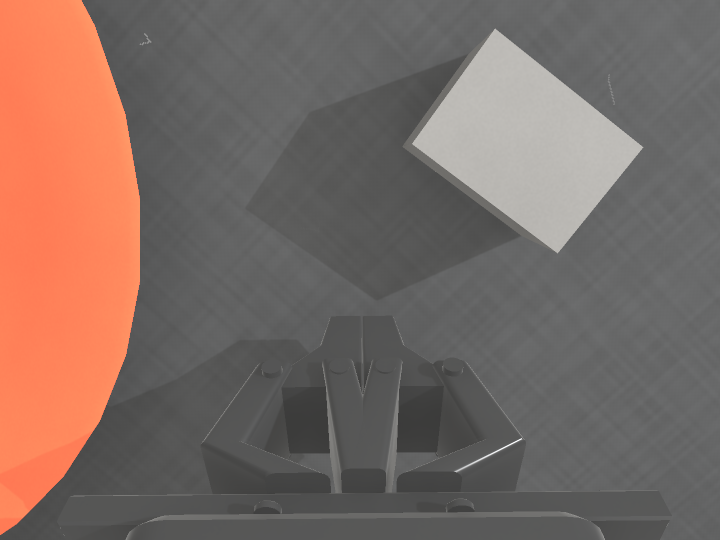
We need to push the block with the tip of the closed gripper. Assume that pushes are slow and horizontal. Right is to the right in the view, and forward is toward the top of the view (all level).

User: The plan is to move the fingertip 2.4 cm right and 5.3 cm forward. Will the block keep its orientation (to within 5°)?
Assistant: No

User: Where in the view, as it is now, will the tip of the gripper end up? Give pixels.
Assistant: [456, 149]

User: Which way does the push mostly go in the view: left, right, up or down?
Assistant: up

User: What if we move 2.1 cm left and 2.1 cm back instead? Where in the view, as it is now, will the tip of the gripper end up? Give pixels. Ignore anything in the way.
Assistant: [285, 420]

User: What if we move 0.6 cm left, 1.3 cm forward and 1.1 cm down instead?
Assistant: [341, 291]

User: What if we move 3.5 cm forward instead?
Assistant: [362, 220]

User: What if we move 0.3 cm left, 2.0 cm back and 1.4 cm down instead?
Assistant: [353, 395]

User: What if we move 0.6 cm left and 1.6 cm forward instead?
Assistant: [338, 291]
